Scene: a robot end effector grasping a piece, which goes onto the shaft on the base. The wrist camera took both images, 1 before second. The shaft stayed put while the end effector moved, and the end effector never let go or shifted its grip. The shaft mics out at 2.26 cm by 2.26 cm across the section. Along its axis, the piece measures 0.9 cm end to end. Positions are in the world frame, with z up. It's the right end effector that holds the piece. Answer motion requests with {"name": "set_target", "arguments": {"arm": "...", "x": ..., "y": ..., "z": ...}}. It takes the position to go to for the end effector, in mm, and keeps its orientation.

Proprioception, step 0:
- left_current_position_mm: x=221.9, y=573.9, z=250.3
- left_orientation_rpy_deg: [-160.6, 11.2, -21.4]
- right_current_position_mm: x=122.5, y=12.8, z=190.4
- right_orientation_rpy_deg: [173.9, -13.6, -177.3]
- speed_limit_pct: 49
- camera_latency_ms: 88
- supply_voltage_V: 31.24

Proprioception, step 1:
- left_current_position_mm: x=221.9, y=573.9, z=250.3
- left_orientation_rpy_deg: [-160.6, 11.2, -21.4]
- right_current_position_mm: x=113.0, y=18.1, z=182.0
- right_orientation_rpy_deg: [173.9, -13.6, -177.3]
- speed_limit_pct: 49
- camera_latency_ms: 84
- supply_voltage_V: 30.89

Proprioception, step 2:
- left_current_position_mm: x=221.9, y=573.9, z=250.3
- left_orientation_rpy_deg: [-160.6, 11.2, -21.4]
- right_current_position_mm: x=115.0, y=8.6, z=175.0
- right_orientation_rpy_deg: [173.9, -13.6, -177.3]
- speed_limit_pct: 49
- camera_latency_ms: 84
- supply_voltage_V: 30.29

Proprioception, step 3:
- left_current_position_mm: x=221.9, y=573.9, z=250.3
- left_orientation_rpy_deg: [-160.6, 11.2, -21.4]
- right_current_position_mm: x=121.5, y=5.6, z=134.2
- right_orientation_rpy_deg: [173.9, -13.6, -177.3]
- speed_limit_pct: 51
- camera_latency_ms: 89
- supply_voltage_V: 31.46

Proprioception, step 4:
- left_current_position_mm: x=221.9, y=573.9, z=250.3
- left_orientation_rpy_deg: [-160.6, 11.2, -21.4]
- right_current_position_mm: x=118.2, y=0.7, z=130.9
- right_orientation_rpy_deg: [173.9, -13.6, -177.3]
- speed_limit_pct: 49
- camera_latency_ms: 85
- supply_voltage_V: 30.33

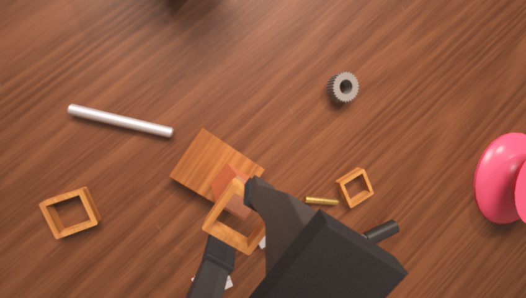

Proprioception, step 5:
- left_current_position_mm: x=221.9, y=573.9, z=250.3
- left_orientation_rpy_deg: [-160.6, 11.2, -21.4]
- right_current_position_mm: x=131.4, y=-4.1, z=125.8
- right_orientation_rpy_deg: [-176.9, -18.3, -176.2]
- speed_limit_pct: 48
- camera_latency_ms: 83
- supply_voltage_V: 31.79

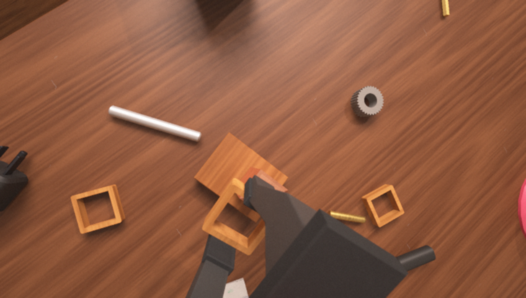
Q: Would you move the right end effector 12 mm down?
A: {"name": "set_target", "arguments": {"arm": "right", "x": 131.4, "y": -4.1, "z": 113.8}}
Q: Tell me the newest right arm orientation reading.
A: [-176.9, -18.3, -176.2]
